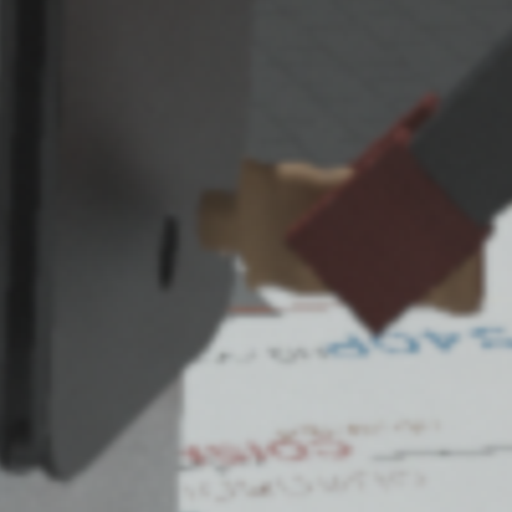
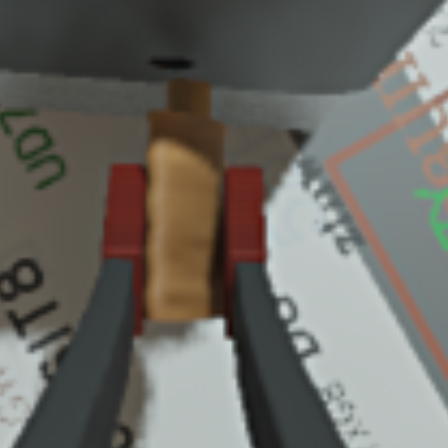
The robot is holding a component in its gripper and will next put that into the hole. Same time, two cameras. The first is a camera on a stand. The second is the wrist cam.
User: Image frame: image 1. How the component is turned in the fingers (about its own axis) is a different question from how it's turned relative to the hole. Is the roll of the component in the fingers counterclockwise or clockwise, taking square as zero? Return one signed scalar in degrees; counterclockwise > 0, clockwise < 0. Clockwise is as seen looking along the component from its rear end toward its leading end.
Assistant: 27
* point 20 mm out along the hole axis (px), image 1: (338, 276)
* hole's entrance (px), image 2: (172, 63)
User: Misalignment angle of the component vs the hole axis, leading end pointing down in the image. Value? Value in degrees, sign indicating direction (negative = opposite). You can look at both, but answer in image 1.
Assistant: 1
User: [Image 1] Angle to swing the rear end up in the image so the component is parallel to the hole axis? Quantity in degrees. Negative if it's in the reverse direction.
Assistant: -1
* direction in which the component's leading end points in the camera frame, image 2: [0.02, -0.98, 0.18]
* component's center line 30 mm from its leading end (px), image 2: (184, 304)
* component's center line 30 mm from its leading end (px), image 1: (463, 251)
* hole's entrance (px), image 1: (168, 251)
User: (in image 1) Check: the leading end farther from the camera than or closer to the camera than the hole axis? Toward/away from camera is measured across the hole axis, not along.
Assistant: farther
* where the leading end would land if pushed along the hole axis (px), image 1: (177, 215)
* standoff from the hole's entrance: 3.2 mm
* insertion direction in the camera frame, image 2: [0.08, -0.98, 0.18]
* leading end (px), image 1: (203, 219)
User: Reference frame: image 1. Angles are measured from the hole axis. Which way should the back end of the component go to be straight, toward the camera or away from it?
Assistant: Toward the camera, by 3°.
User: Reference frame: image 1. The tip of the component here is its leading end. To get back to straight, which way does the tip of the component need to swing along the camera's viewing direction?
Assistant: Away from the camera
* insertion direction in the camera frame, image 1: [-0.95, -0.16, 0.26]
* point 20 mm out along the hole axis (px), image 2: (160, 206)
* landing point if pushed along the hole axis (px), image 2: (190, 60)
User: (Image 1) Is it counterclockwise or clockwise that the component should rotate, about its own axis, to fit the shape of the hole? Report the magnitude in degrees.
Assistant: clockwise, 27°
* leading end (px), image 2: (188, 83)
